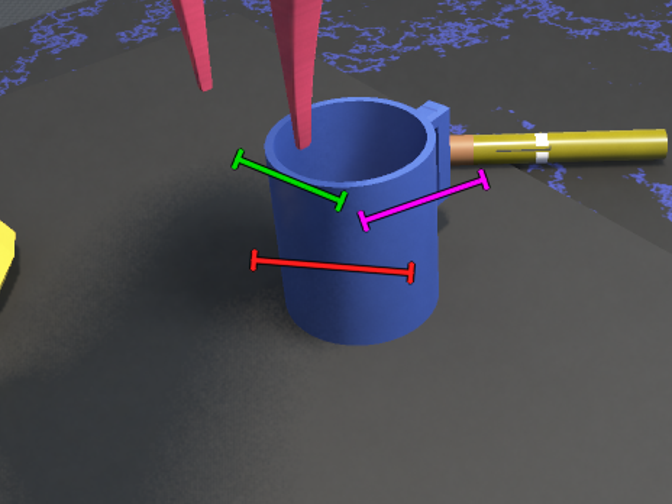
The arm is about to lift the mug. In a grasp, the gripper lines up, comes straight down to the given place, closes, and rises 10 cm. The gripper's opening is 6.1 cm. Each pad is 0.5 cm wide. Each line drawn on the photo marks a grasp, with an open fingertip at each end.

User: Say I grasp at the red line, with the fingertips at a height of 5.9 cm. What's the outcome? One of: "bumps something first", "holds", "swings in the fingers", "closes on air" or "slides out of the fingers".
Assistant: closes on air
